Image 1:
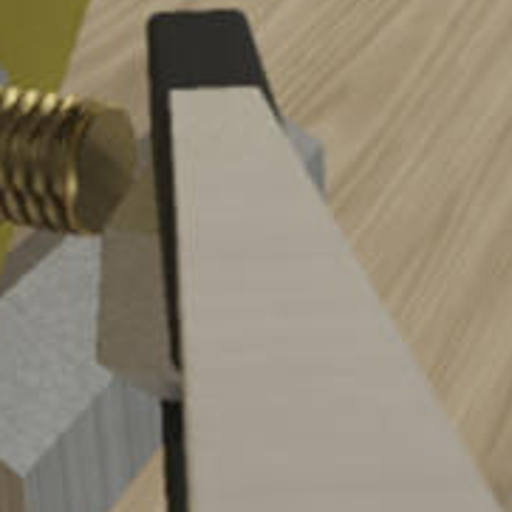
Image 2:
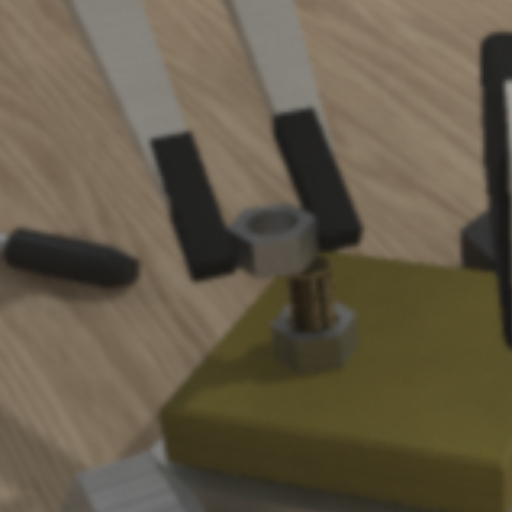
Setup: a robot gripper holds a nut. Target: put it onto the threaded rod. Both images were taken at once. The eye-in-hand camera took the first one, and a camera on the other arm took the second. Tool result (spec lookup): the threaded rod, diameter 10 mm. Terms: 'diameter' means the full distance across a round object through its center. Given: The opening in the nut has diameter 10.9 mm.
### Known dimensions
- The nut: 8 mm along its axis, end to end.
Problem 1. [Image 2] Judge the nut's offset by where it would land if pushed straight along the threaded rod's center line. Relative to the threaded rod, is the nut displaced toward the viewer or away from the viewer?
Toward the viewer

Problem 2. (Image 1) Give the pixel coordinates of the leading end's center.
(152, 268)

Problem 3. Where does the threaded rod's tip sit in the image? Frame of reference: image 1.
(107, 170)

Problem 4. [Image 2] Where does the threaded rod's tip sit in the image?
(308, 264)

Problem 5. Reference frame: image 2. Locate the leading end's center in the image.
(275, 258)

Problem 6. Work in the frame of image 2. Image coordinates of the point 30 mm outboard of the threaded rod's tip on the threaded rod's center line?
(295, 136)

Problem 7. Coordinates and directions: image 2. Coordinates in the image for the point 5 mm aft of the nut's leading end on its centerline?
(273, 237)

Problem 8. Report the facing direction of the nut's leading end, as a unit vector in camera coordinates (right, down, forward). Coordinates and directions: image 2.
[0.03, 0.87, 0.48]

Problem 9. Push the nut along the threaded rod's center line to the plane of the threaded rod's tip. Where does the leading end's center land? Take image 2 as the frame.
(276, 272)

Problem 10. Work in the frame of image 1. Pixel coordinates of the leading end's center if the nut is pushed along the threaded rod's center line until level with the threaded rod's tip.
(111, 260)
